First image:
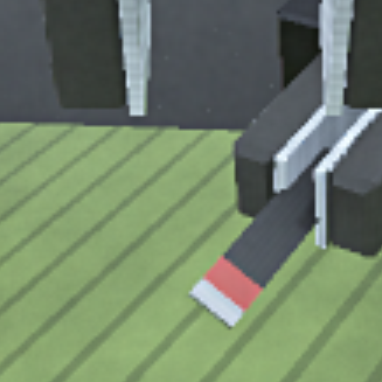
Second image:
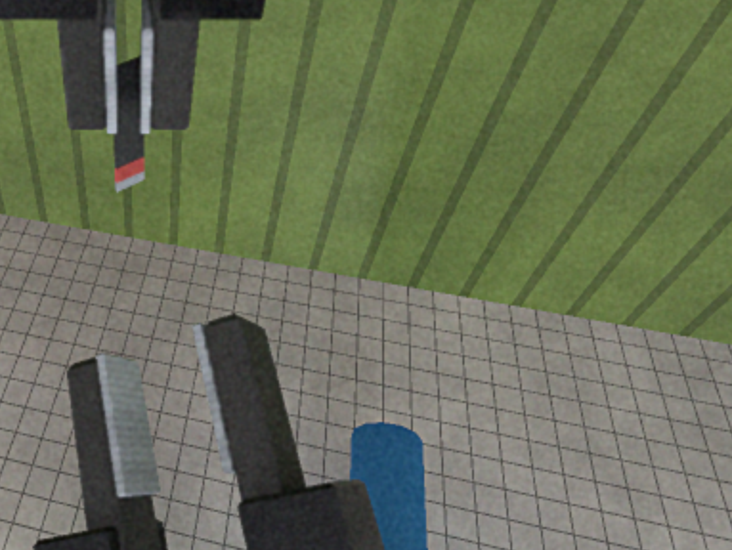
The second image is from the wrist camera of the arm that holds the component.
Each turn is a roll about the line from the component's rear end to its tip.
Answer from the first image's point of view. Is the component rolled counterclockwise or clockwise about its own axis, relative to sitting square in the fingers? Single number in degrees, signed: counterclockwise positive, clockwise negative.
-29
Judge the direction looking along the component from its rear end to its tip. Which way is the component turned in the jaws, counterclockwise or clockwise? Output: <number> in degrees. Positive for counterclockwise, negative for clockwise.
29
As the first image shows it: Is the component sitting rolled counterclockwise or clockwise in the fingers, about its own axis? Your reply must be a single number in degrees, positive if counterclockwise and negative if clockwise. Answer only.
-29
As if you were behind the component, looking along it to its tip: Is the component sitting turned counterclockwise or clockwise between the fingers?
counterclockwise
